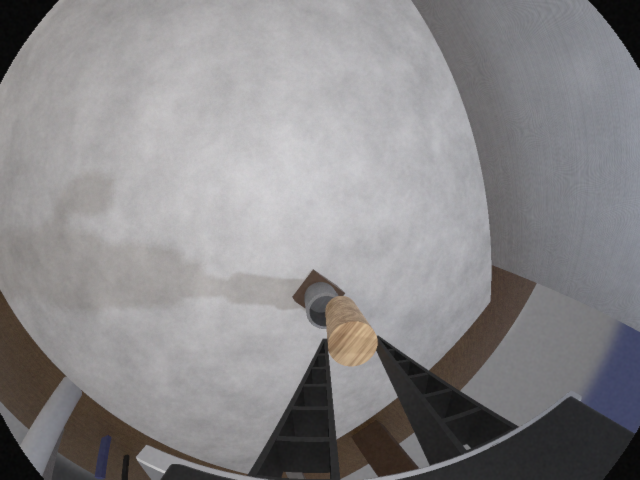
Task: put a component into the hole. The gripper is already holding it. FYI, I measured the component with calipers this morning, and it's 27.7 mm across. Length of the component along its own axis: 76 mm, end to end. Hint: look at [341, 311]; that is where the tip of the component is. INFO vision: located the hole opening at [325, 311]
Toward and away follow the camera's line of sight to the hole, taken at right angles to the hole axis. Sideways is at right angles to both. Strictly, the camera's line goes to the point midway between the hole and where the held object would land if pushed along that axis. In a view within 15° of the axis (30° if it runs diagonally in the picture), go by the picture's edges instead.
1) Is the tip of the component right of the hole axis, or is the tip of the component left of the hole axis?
Right

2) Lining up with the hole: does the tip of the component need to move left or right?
Left

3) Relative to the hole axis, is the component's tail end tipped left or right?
Left

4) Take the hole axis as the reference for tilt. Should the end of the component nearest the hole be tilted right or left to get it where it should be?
left

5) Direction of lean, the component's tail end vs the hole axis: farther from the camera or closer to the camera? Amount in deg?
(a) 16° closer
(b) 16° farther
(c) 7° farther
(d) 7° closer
d

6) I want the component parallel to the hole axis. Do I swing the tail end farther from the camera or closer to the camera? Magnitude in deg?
Farther, 7°

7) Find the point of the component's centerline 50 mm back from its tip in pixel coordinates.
[347, 329]

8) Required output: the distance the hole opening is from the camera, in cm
20.0 cm

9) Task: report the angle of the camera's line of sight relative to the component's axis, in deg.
15°

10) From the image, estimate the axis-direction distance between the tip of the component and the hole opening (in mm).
2.1 mm

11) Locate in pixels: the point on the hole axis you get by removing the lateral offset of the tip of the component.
[326, 312]
